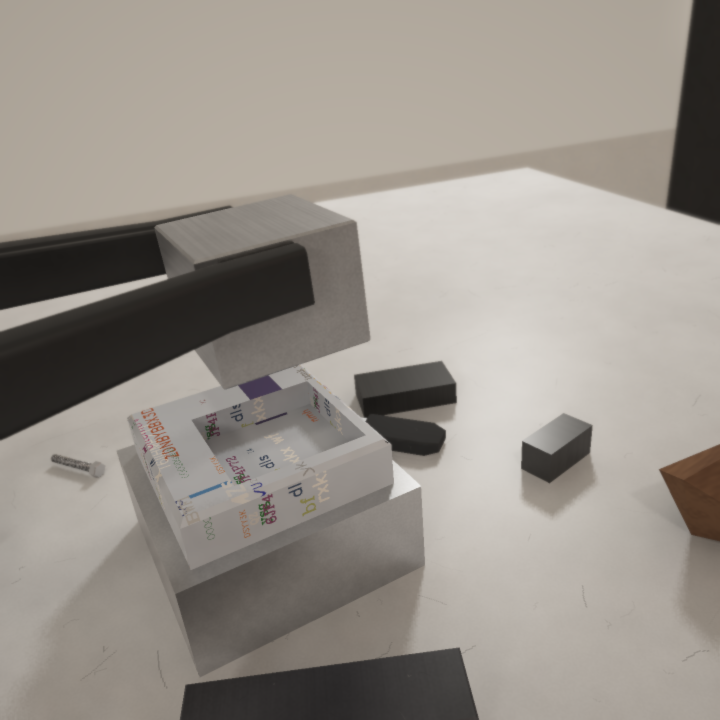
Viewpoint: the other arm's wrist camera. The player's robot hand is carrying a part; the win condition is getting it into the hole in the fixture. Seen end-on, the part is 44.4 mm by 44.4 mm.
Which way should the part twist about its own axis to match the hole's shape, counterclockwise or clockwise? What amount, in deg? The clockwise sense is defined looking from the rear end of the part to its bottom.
Counterclockwise, 1 deg
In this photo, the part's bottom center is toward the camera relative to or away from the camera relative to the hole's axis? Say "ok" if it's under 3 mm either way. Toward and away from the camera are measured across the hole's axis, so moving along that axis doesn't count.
Toward
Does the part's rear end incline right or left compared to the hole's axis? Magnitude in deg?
Left, 2 deg
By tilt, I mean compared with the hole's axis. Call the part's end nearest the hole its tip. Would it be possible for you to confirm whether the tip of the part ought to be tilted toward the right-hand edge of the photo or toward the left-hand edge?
It ought to be tilted toward the left-hand edge.
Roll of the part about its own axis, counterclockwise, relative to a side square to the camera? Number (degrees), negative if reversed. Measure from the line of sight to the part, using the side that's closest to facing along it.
16
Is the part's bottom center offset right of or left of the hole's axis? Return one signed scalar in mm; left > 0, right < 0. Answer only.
-3.7
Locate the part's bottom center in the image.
(272, 338)
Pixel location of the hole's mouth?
(275, 427)
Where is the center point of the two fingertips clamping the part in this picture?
(266, 249)
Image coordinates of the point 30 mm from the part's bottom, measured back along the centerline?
(253, 243)
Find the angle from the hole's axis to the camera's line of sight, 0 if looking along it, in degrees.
58 deg
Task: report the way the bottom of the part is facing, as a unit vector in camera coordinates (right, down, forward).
[0.11, 0.88, 0.46]
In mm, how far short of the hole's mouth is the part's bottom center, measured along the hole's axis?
36.0 mm
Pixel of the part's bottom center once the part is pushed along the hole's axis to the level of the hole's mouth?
(288, 437)
